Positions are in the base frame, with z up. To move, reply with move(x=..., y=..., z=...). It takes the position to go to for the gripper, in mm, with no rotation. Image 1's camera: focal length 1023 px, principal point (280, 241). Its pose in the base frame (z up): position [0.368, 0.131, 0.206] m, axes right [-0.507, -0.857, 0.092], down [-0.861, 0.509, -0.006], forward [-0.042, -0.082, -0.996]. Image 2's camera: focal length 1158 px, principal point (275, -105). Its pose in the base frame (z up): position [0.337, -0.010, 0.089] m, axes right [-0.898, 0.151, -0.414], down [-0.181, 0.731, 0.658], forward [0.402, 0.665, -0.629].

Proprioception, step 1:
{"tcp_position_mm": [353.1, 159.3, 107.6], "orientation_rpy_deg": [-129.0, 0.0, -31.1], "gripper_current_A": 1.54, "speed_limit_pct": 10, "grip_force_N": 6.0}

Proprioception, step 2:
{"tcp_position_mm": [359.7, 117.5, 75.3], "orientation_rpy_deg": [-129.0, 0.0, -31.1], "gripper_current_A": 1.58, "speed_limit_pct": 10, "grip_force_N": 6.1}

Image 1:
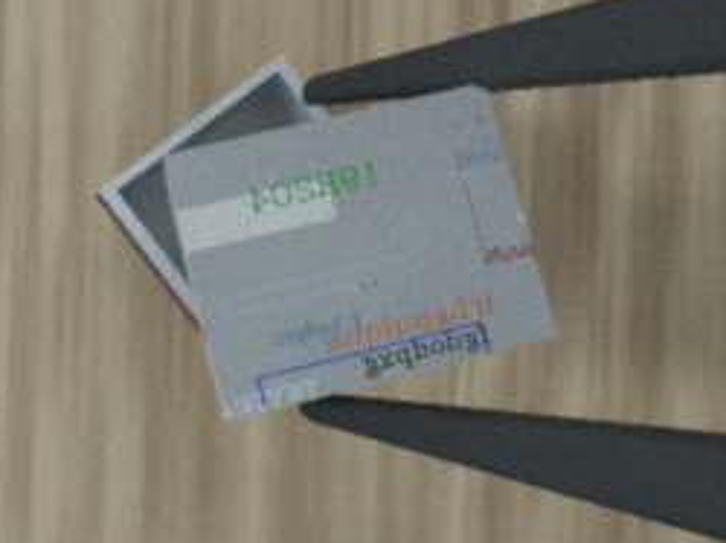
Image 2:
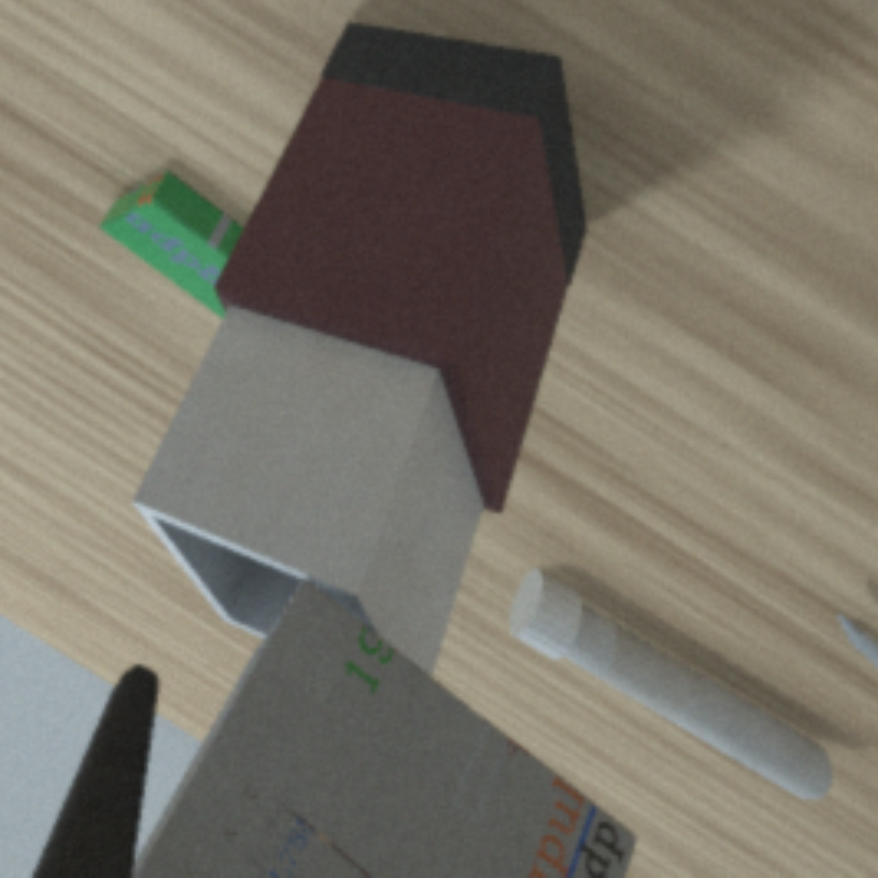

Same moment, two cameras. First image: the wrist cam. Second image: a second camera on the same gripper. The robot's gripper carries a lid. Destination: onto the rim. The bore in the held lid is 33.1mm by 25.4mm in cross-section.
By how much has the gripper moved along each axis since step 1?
[6.6, -41.8, -32.3]

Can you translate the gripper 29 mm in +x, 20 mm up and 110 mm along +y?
move(x=388.7, y=227.5, z=95.3)

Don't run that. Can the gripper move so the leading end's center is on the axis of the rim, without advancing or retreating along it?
move(x=375.7, y=121.5, z=75.3)
